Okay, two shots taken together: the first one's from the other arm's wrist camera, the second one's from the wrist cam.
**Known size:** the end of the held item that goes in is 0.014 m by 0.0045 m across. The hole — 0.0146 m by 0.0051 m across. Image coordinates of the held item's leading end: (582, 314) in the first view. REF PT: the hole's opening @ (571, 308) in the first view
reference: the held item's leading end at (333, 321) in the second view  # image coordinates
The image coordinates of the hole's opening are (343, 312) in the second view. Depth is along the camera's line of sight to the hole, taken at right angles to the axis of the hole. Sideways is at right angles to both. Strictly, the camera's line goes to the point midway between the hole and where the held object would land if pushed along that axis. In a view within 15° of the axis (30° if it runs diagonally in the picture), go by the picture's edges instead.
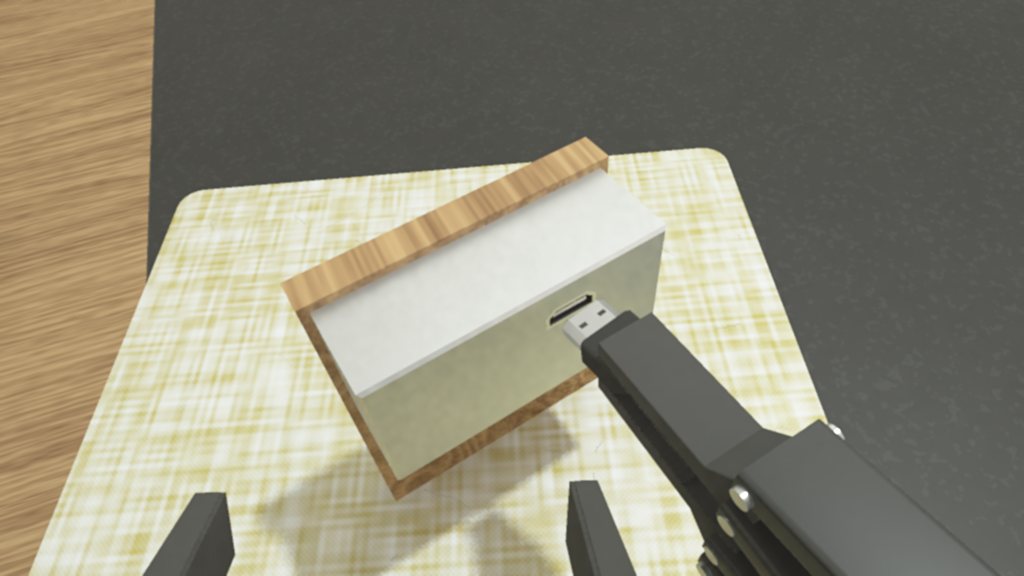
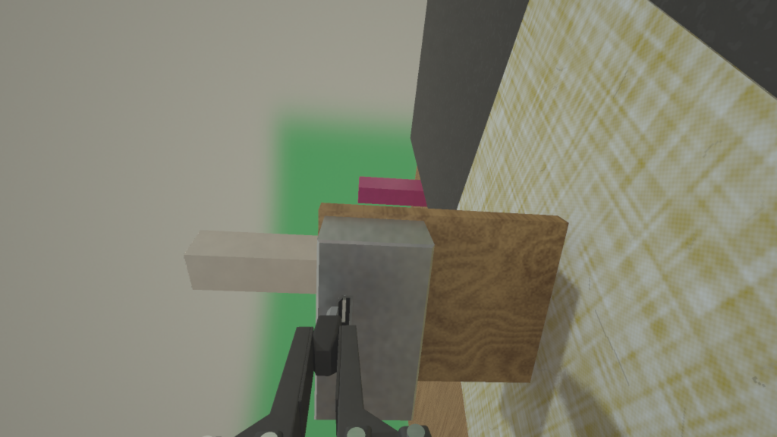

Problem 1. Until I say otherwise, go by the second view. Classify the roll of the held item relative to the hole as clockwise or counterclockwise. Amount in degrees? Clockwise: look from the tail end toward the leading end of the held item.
3° counterclockwise
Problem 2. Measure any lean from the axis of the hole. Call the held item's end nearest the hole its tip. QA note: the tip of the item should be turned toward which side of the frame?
Left
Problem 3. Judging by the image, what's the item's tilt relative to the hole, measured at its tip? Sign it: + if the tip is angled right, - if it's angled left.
3°
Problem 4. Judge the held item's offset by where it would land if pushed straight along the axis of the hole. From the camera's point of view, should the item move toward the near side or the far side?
Toward the near side.
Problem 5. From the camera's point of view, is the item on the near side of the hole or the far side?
The far side.
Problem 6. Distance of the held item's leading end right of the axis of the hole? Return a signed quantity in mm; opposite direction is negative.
-4.1
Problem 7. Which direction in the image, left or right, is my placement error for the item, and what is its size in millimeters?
Left, 4.1 mm
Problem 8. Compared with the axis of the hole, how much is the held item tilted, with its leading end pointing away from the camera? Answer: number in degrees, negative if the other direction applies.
3
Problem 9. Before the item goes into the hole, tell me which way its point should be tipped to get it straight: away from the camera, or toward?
Toward
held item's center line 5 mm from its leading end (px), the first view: (594, 325)
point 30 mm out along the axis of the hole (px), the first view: (641, 385)
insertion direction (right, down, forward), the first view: [-0.54, -0.63, 0.57]
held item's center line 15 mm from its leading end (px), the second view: (328, 342)
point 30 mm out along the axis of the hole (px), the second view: (339, 359)
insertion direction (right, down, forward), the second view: [-0.06, -0.32, 0.95]
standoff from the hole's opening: 6.0 mm
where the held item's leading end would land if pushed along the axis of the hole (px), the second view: (334, 313)
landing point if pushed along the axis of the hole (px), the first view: (569, 300)
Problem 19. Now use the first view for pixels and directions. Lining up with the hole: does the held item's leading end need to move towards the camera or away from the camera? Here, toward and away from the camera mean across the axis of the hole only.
away
